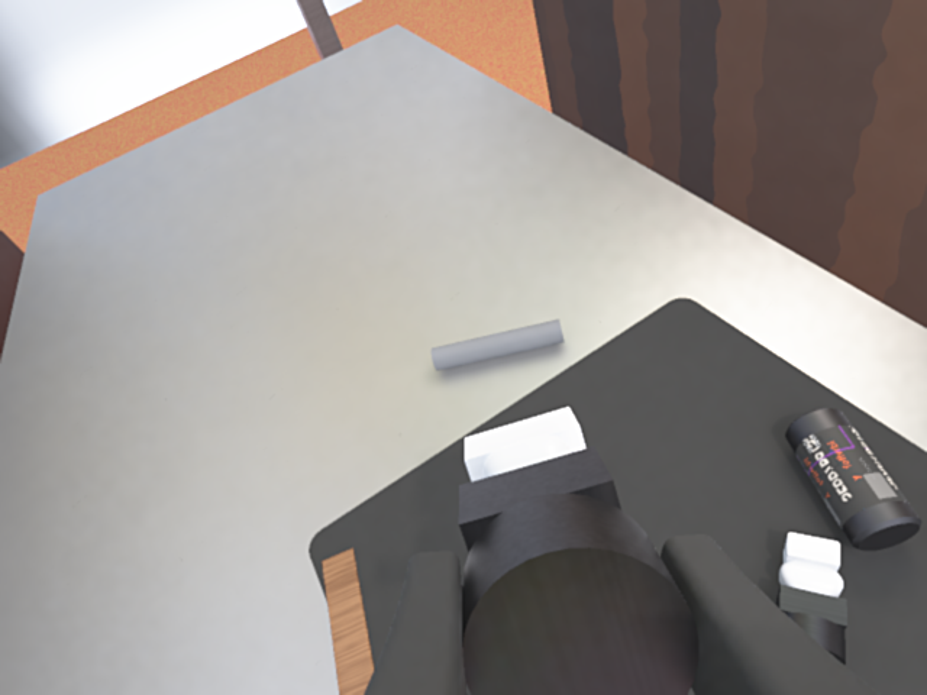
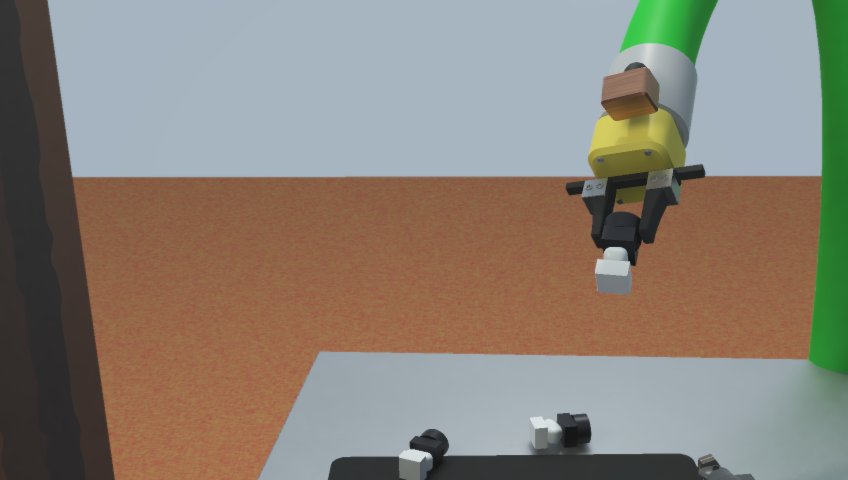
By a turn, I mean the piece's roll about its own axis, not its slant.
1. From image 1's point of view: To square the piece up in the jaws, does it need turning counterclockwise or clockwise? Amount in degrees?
14 deg clockwise
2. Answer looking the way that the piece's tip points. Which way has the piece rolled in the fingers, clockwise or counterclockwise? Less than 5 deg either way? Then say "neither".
Counterclockwise
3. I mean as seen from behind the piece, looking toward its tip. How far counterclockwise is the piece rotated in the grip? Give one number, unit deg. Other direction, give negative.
+14
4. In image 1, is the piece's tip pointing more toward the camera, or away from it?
Away
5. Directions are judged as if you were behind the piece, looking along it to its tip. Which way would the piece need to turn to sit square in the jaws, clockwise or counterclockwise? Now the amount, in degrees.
14 deg clockwise
